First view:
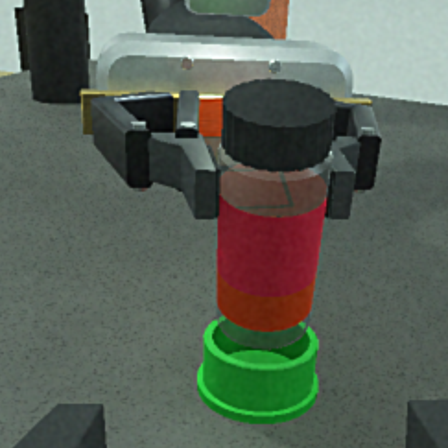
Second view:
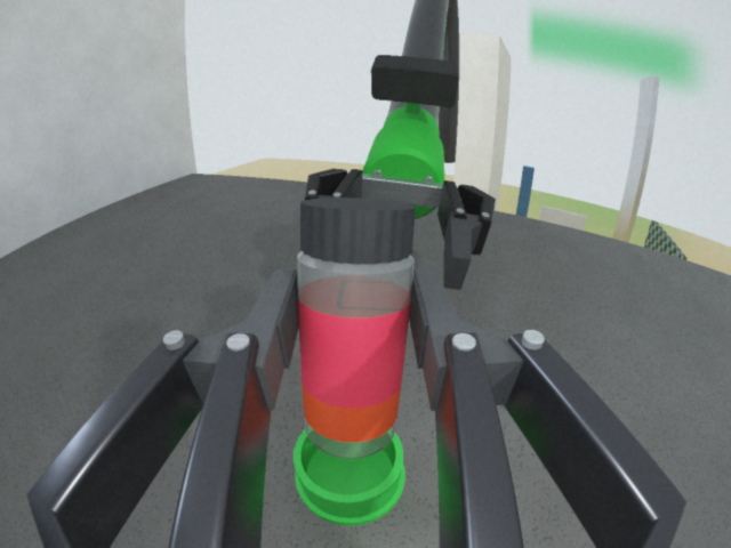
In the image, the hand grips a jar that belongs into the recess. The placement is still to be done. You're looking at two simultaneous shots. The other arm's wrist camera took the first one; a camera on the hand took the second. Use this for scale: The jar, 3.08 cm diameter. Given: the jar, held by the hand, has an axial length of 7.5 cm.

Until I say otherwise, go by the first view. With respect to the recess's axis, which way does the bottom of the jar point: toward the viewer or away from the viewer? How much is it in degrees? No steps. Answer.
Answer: Away, 12°
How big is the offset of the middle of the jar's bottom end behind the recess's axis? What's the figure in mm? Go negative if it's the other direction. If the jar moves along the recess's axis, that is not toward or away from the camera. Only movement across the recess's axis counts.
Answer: -5
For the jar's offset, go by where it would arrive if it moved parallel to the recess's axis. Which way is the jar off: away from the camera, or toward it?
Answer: toward
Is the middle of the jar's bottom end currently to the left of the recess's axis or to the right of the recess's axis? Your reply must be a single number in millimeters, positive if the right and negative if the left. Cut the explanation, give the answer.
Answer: 0
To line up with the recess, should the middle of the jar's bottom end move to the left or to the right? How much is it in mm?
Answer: 0 mm
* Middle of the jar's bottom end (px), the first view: (262, 321)
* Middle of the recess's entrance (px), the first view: (261, 337)
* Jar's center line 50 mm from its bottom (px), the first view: (272, 188)
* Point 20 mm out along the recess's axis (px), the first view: (265, 285)
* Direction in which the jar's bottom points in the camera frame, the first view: [-0.05, 0.73, 0.68]
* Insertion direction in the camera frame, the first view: [-0.06, 0.86, 0.51]
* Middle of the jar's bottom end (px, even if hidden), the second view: (350, 429)
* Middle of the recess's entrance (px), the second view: (348, 452)
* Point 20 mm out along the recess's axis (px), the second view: (345, 422)
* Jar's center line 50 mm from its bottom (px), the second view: (354, 295)
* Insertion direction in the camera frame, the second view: [0.00, 0.87, 0.50]
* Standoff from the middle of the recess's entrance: 9 mm
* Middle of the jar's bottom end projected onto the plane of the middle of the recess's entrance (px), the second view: (351, 442)
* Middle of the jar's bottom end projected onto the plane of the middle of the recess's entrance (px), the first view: (260, 344)
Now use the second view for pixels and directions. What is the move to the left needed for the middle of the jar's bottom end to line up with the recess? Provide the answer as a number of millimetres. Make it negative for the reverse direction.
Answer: +1
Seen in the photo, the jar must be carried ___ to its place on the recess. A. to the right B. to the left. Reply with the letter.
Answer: B
